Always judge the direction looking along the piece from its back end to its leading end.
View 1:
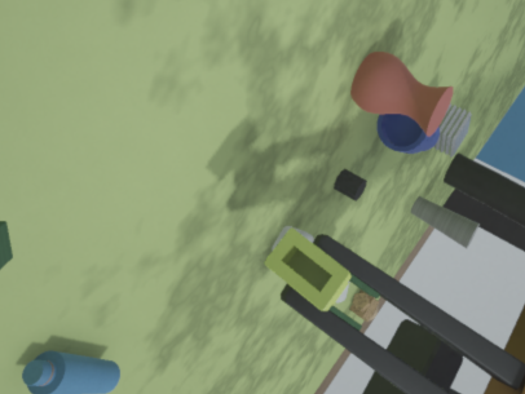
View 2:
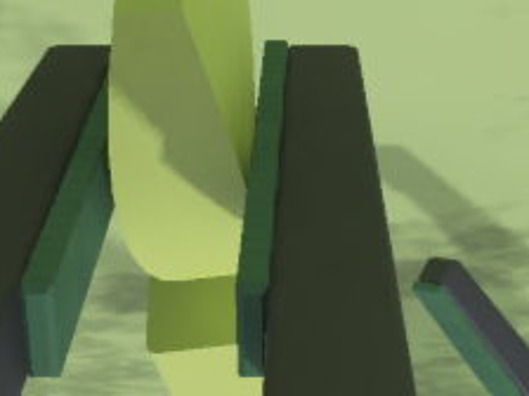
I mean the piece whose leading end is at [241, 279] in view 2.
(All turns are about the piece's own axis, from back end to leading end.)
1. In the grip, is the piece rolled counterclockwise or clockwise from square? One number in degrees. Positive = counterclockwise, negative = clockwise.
5
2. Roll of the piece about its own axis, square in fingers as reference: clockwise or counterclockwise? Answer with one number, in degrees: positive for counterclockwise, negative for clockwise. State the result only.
5
